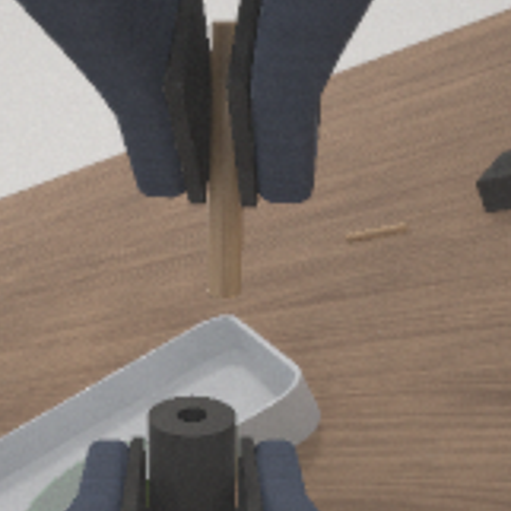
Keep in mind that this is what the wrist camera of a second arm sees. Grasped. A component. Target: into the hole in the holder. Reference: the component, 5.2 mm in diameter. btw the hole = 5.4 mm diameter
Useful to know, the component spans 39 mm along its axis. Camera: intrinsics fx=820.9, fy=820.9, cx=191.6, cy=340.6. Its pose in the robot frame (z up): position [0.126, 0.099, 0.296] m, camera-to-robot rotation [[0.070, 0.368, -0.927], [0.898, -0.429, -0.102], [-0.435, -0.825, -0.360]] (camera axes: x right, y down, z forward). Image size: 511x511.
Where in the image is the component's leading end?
(223, 294)
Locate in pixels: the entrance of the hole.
(192, 415)
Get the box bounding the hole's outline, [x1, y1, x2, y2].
[176, 407, 208, 422]
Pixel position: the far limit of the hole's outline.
(192, 407)
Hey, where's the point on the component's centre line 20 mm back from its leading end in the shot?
(227, 163)
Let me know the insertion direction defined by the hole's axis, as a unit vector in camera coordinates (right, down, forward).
[0.00, 0.93, 0.37]
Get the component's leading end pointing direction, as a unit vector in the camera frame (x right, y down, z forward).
[-0.01, 0.93, 0.37]
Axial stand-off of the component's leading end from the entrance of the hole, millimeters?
22.4 mm
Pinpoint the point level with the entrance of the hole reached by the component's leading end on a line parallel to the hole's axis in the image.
(221, 423)
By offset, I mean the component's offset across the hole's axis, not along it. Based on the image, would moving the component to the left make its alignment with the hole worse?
No
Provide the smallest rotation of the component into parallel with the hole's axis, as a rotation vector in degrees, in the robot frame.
[1, 0, 0]
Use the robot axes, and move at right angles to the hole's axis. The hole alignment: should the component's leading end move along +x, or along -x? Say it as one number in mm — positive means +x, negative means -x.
-3.4
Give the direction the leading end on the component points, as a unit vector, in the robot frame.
[0.00, -0.44, -0.90]
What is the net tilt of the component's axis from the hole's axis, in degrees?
0.6°
